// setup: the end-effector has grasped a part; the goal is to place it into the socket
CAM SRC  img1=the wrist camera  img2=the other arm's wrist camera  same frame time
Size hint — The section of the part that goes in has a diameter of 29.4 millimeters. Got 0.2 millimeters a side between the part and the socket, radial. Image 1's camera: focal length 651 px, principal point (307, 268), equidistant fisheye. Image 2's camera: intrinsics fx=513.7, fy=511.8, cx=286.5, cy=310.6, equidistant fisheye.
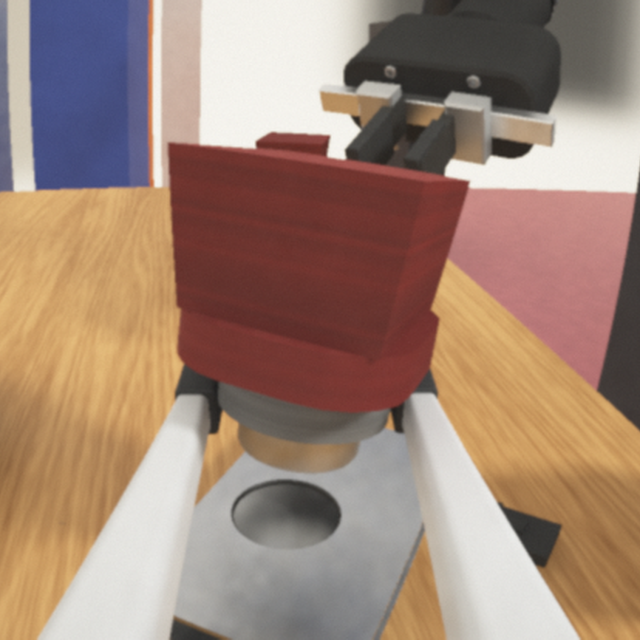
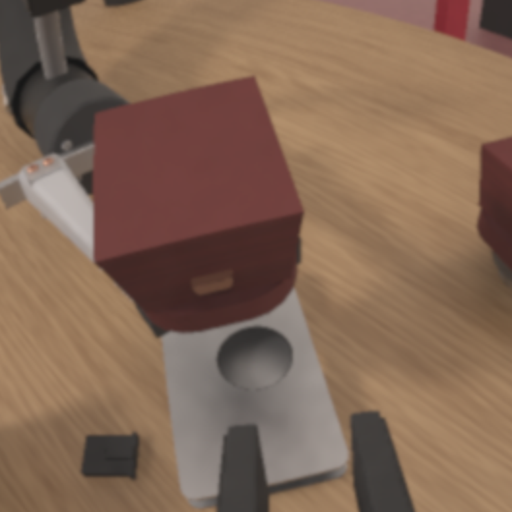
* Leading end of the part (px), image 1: (297, 444)
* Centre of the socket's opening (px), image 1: (286, 512)
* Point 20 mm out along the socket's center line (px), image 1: (287, 455)
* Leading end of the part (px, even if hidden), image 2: (222, 287)
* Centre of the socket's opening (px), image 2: (254, 356)
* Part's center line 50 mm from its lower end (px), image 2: (195, 196)
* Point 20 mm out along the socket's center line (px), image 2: (249, 326)
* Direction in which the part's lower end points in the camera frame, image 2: [0.05, 0.49, 0.87]
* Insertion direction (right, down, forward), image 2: [0.04, 0.63, 0.77]
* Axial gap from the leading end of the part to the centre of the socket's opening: 32.2 mm
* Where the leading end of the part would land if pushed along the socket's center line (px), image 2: (233, 339)
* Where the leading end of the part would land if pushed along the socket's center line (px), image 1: (294, 541)

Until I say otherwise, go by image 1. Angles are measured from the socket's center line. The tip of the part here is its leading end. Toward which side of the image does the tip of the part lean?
Left

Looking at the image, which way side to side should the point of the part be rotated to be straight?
Right

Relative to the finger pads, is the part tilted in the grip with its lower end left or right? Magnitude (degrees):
Left, 8°

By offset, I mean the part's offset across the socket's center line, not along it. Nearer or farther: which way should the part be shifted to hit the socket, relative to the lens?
Farther

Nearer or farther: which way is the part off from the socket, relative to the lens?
Nearer

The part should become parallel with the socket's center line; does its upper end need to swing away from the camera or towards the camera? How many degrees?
Towards, 8°

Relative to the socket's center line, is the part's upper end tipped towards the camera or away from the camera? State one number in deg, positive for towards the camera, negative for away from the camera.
-8
